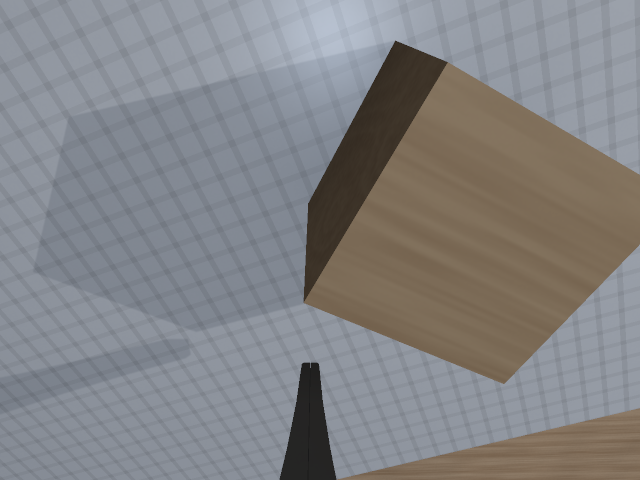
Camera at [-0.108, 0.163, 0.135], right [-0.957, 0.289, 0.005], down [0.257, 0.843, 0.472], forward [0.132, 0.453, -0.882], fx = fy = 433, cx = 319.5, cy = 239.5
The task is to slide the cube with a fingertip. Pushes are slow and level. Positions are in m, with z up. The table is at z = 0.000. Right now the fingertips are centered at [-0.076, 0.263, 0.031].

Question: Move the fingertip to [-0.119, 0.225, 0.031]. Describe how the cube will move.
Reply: It slides along with almost no turn.
